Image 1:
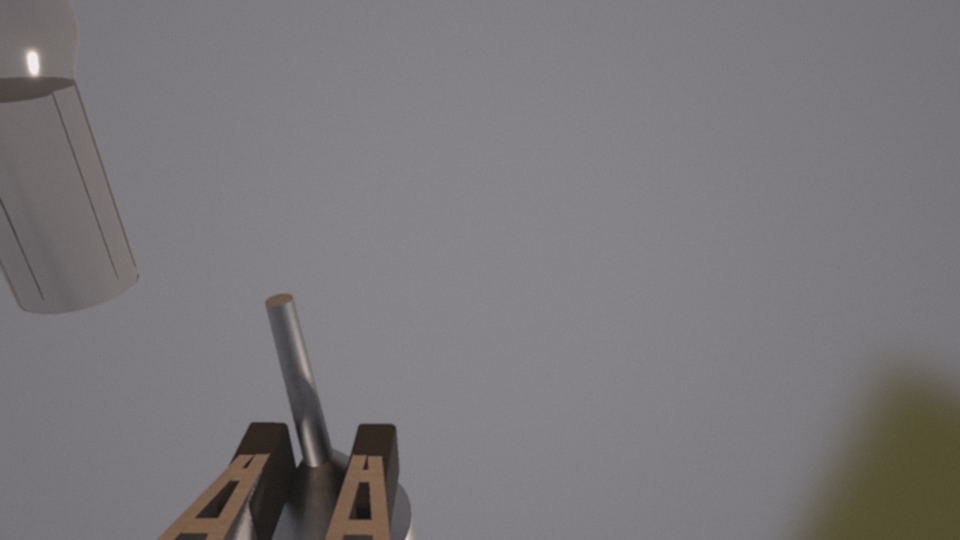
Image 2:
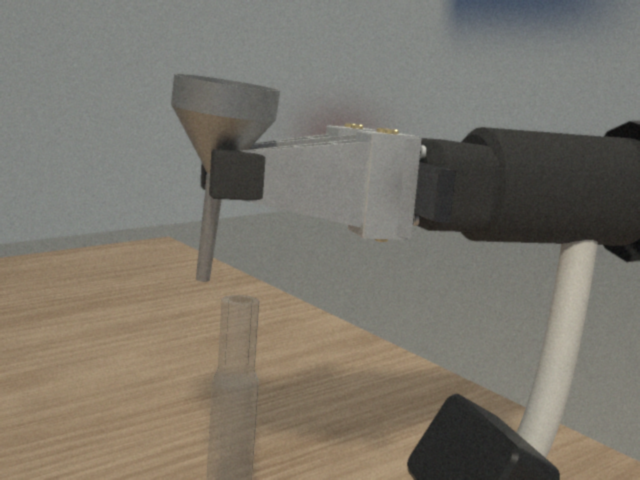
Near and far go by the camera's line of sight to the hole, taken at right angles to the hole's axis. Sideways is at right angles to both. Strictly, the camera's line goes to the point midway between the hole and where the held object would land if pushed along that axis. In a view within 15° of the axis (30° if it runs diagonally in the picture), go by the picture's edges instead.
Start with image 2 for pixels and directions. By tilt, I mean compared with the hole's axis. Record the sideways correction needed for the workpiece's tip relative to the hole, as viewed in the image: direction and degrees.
Right, 4°

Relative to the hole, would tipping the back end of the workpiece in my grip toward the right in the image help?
No

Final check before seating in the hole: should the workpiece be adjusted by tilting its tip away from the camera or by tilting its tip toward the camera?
It should be adjusted by tilting its tip 4° toward the camera.

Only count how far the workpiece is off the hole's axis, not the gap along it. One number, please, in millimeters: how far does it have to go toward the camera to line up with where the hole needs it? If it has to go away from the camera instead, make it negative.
-24 mm

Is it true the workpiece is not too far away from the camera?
Yes

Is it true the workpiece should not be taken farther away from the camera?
No

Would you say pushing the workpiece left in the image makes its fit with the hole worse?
Yes

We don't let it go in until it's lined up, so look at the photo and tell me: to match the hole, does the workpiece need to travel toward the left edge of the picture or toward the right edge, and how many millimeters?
Toward the right edge, 15 mm

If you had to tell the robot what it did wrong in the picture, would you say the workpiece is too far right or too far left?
I'd say it's too far left.
